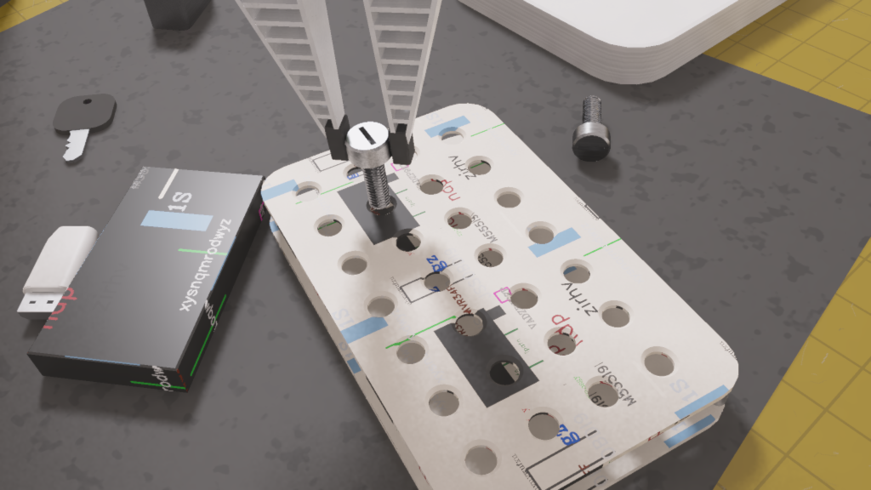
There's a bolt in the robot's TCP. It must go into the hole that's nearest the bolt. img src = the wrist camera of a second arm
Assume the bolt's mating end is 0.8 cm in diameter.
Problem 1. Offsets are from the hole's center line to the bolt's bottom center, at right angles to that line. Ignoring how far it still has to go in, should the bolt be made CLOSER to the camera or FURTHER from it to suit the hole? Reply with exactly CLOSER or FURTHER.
FURTHER
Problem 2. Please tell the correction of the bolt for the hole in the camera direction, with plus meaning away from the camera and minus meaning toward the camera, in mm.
+1.4 mm
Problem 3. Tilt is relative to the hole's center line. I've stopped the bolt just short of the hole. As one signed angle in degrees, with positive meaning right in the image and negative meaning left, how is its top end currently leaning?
-3°
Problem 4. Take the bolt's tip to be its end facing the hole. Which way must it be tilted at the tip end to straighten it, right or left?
left
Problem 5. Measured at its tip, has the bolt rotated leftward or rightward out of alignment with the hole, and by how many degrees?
Rightward, 3°
